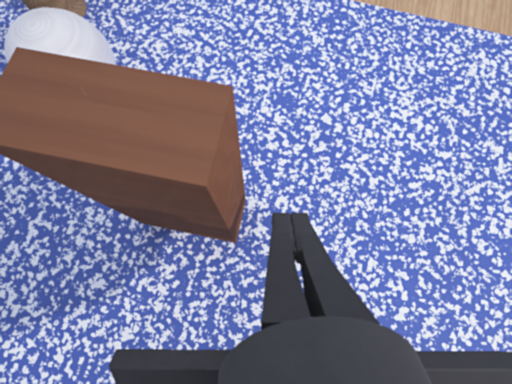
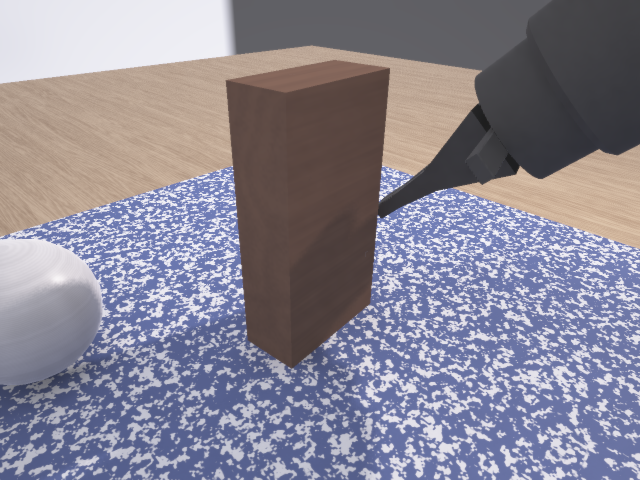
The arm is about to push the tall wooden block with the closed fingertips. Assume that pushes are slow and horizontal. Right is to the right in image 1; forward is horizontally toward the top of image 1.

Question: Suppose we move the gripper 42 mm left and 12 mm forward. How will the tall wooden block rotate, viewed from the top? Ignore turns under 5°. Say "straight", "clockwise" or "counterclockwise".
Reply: straight

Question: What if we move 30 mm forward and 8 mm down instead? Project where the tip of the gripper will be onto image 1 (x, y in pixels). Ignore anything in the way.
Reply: (286, 171)

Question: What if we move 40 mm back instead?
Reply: (292, 297)

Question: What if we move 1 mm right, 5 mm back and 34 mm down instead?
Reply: (284, 236)

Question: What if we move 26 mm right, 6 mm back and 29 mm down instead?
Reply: (325, 237)

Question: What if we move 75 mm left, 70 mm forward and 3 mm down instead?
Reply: (163, 107)

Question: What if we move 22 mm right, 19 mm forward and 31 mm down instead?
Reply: (317, 198)

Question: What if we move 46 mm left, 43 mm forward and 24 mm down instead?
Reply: (213, 161)

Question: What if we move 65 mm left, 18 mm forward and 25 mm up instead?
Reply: (157, 169)
